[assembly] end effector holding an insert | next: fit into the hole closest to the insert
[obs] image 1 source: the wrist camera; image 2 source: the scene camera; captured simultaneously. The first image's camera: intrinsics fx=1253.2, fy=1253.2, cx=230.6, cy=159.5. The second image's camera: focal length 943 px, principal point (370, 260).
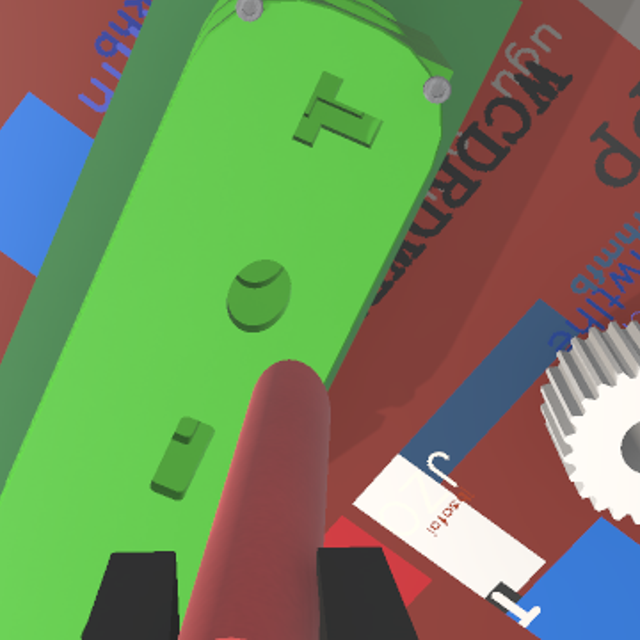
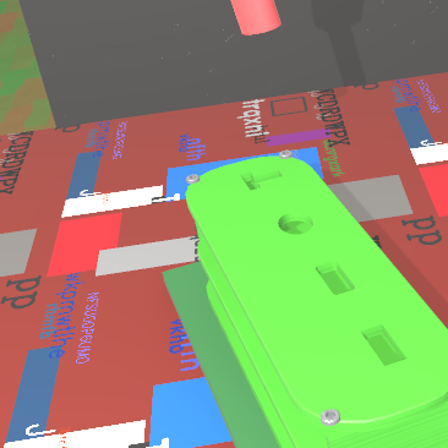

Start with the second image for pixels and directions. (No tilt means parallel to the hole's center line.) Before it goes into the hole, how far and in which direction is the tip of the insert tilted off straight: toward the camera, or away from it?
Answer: 6.9° toward the camera
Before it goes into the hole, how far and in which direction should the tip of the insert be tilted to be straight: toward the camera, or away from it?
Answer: 6.9° away from the camera
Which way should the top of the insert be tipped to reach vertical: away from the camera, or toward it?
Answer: toward
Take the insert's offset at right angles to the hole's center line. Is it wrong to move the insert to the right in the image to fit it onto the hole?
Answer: No
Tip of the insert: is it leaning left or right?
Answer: Right.
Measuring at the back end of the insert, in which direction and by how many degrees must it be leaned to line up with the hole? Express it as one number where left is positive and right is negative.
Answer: -9.7°
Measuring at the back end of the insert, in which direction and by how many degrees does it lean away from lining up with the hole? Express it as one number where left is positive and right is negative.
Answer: +9.7°
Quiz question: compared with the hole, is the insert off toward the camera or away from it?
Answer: Away from it
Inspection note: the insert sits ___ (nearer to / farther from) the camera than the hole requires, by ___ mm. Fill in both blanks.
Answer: Farther from, 9.3 mm
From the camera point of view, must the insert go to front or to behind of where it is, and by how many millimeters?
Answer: To front, 9.3 mm
